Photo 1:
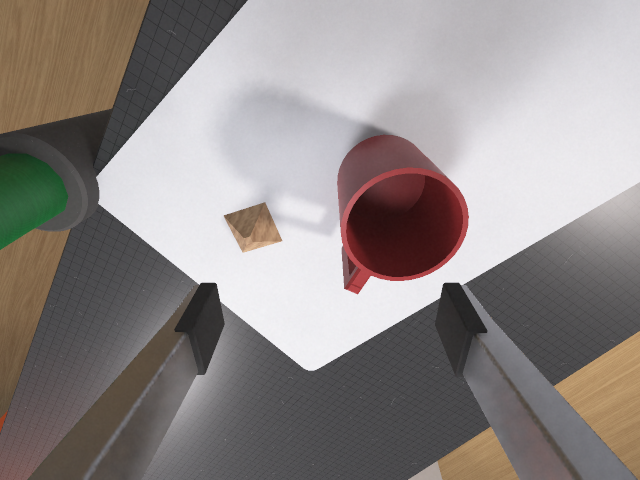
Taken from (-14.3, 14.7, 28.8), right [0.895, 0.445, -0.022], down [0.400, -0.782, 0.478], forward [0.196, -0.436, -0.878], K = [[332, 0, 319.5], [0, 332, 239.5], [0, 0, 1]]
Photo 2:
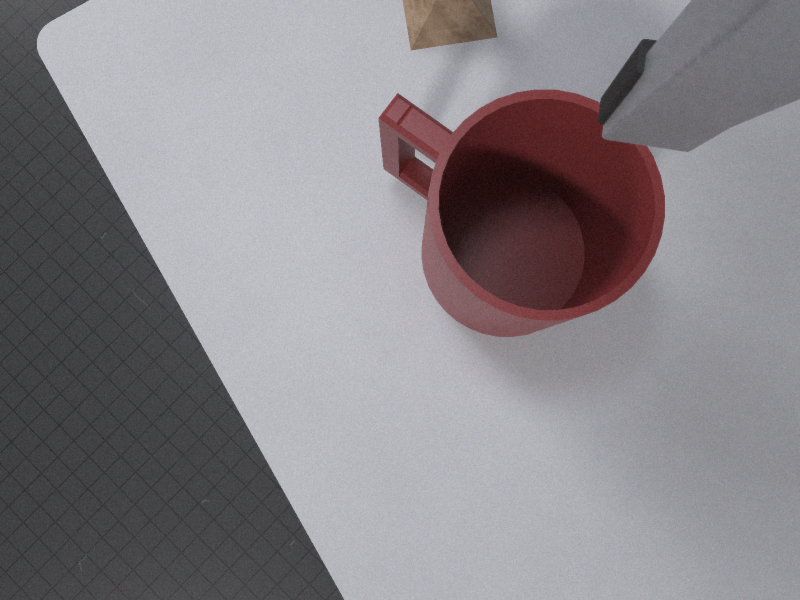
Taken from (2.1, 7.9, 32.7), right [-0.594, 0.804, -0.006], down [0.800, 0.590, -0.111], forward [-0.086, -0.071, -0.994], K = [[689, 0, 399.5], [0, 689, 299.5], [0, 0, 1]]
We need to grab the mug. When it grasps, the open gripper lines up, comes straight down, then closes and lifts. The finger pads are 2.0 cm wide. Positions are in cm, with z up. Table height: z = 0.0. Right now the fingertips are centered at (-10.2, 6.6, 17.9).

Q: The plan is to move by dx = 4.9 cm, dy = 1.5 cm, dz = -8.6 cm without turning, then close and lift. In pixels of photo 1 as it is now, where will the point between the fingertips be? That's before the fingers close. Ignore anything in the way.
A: (406, 230)

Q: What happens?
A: It's held firmly, and lifts cleanly.
